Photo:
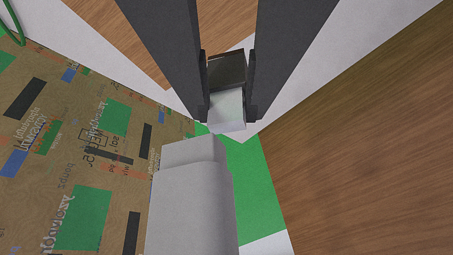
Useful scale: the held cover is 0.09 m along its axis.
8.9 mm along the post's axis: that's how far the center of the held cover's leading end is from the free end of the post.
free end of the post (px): x=226, y=127
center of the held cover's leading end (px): x=194, y=146
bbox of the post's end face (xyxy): [206, 119, 246, 135]
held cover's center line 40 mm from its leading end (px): x=193, y=236
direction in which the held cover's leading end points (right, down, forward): [-0.07, -0.85, 0.53]
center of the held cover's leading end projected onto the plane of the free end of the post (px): x=196, y=132
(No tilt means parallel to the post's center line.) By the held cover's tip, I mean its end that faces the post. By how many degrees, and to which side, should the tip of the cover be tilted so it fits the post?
6° to the right
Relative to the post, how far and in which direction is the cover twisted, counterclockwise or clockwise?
It's twisted 5° counterclockwise.
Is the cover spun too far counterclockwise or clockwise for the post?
Counterclockwise
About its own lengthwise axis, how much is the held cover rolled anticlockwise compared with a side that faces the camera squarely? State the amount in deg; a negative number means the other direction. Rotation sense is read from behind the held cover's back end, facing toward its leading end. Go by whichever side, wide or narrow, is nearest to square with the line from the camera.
28
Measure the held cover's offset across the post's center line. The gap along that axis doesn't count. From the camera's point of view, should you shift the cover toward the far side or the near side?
The near side
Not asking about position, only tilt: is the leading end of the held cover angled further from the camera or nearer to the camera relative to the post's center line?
nearer
